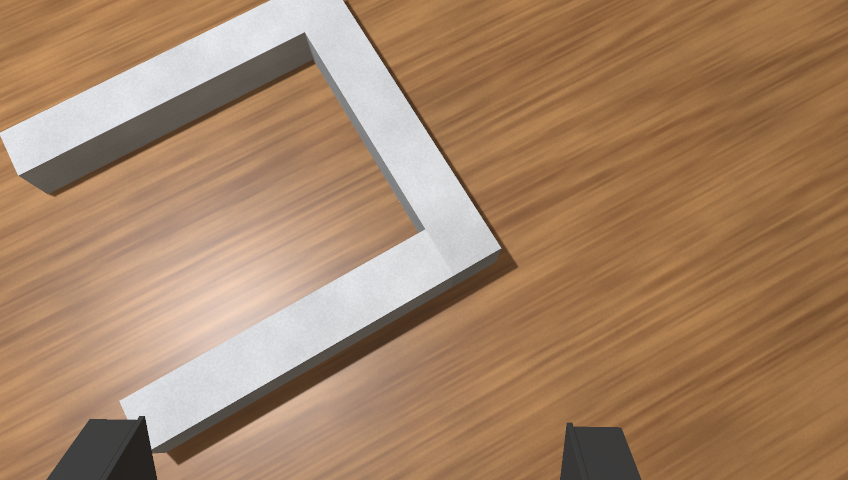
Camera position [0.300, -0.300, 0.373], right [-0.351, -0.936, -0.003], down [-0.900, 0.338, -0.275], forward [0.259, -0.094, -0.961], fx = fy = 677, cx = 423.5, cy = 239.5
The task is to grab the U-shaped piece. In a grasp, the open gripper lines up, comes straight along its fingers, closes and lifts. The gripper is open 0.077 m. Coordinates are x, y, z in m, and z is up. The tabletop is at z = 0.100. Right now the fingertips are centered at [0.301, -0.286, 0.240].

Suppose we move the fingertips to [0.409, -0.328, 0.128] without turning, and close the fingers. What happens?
The fingers miss it, and close on air.
